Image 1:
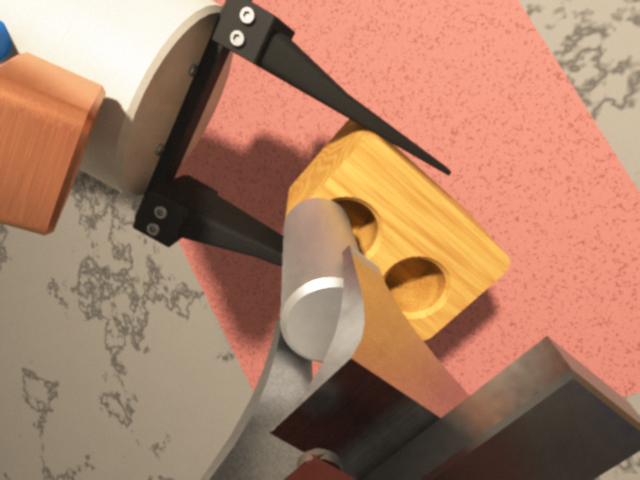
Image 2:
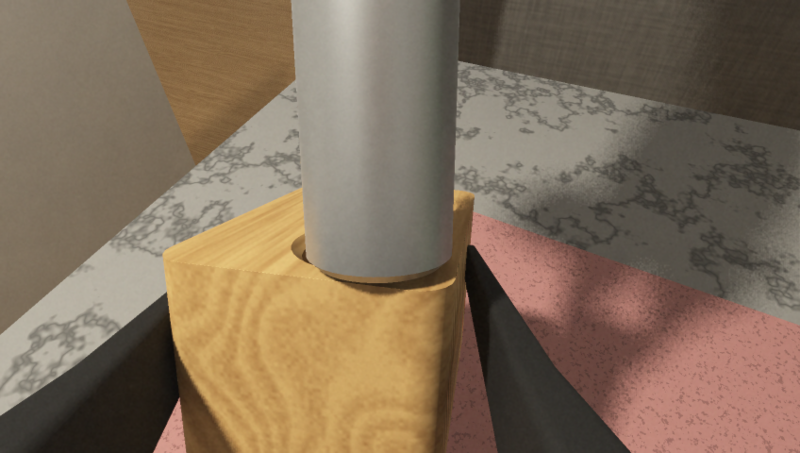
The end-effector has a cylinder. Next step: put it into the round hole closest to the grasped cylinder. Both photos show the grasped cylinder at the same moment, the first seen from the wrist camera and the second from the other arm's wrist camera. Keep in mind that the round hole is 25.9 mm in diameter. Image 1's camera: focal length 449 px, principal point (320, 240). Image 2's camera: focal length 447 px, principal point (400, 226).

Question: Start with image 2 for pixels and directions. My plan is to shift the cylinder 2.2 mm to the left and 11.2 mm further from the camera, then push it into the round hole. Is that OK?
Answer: No. Tilt the cylinder's rear end 2.1° to the right, pivoting on its tip. Then make that move, and slide it straight in.
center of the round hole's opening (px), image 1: (345, 233)
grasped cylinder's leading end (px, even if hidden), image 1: (316, 227)
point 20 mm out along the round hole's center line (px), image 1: (349, 256)
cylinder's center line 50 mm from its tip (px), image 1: (326, 294)
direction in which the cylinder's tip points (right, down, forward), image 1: [-0.06, -0.39, 0.92]
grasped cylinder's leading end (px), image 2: (379, 259)
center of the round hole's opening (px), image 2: (368, 244)
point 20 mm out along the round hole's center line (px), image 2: (369, 142)
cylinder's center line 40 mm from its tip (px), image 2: (376, 9)
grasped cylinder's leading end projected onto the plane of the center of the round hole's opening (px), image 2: (379, 265)
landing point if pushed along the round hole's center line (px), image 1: (316, 226)
